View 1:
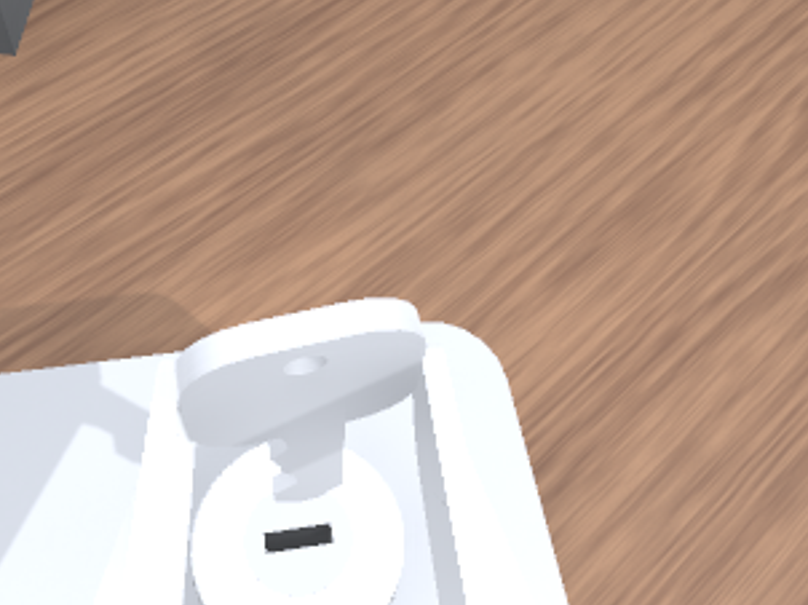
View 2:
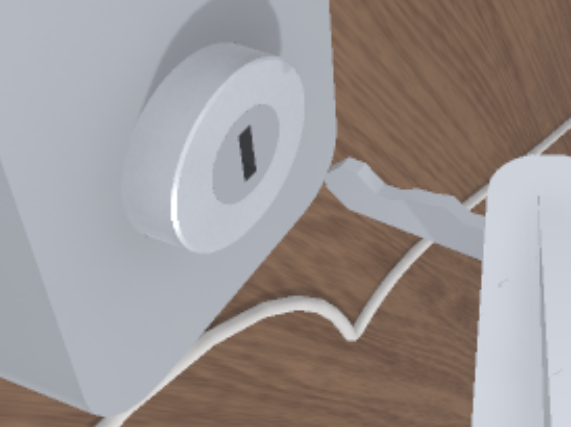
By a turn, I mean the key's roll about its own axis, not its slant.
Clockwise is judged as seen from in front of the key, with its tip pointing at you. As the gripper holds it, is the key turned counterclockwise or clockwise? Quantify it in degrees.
clockwise, 10°
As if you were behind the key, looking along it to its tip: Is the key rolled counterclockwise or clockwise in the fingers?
counterclockwise
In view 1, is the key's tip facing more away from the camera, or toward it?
away
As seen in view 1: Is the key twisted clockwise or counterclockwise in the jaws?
counterclockwise
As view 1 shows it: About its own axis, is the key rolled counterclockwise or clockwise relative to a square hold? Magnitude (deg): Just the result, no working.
counterclockwise, 10°
